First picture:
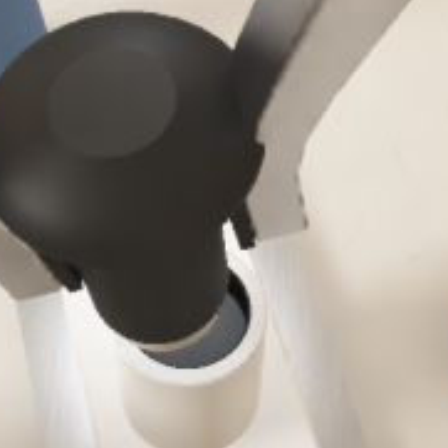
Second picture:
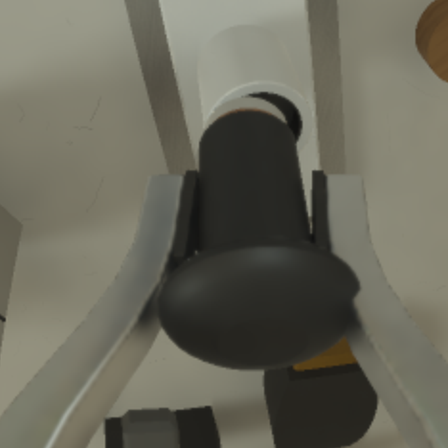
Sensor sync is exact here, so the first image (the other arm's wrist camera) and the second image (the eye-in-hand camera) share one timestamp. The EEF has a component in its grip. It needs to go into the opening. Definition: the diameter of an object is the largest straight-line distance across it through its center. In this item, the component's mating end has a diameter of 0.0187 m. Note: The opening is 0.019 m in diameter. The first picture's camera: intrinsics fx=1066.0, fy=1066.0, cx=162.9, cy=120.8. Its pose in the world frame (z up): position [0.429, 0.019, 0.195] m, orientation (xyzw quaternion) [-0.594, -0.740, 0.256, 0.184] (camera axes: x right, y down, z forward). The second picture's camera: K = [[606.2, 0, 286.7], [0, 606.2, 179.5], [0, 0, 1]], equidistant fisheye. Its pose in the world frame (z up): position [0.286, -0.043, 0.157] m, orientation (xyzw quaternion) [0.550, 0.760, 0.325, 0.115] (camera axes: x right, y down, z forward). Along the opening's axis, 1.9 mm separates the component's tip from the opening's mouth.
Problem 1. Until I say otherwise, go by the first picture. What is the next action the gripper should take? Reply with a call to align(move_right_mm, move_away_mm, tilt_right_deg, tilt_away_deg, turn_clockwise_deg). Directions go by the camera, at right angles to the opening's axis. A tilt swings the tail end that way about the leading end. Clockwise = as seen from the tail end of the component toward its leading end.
align(3.6, -1.5, 4, 4, 0)
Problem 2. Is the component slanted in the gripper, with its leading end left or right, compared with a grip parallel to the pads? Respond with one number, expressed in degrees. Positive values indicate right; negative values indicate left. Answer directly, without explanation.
-6
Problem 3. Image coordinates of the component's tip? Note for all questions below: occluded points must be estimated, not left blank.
x=163, y=296
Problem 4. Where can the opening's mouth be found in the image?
x=187, y=309
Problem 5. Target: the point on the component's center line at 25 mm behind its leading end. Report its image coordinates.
x=144, y=225
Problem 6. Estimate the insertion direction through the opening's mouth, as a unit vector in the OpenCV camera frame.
[0.03, 0.60, 0.80]
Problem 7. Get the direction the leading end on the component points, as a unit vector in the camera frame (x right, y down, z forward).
[0.11, 0.53, 0.84]
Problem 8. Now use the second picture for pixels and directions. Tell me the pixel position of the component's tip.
x=245, y=128
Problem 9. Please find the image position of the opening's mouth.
x=259, y=129
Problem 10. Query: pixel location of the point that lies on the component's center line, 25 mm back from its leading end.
x=251, y=207
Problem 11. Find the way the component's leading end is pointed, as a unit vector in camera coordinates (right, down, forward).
[-0.10, -0.68, 0.73]
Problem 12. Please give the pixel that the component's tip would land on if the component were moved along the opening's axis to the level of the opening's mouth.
x=244, y=124
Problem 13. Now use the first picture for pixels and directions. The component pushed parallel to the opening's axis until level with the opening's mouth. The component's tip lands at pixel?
x=164, y=302
